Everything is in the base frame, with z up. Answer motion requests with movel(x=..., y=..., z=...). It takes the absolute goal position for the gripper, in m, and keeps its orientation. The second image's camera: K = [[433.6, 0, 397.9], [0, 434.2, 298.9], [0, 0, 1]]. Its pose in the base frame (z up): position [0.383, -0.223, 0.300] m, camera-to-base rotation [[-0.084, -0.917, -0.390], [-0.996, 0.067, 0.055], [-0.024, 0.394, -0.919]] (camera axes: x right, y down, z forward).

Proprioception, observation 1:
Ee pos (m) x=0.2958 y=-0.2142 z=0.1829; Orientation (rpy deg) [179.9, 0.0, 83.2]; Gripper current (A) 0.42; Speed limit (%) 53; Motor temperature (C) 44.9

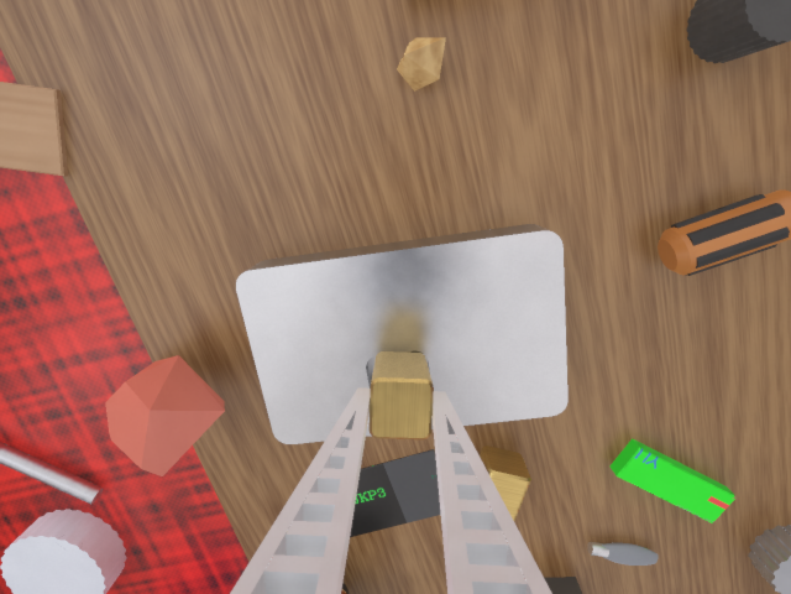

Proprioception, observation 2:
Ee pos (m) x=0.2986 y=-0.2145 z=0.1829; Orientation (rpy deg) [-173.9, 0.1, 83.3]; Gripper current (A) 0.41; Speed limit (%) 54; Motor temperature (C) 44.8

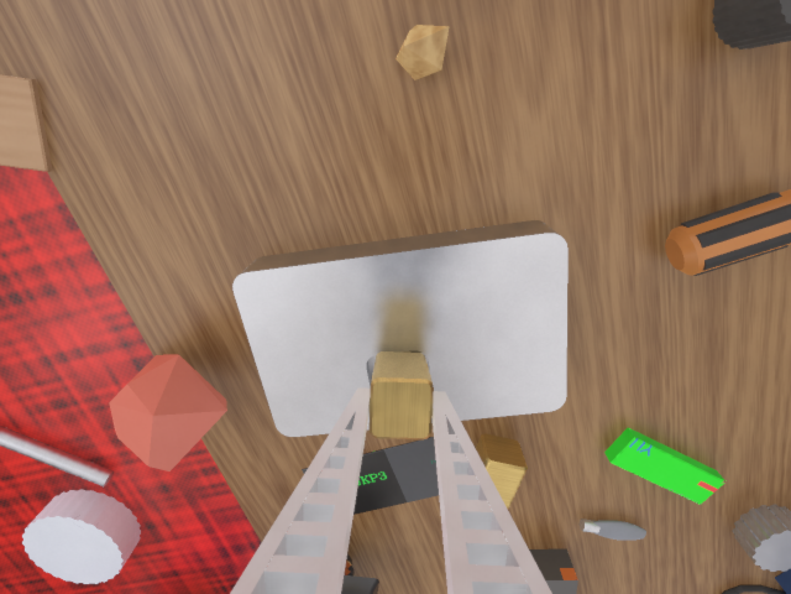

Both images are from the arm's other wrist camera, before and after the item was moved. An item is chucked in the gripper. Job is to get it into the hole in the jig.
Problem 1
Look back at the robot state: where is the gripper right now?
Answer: x=0.2986 y=-0.2145 z=0.1829
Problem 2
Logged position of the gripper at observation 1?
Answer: x=0.2958 y=-0.2142 z=0.1829
